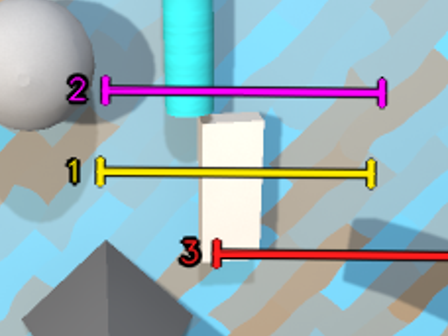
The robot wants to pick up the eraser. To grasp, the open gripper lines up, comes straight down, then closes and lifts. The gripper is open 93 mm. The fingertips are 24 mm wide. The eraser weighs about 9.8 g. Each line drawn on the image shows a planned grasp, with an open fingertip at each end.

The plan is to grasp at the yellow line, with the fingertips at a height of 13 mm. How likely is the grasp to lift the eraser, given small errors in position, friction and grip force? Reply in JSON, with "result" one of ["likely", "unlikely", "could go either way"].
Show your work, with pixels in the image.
Open fingertips: (100, 171) and (371, 173)
Way in: clear.
Between the pads: nothing. They close 2 mm short of it.
Answer: {"result": "unlikely"}
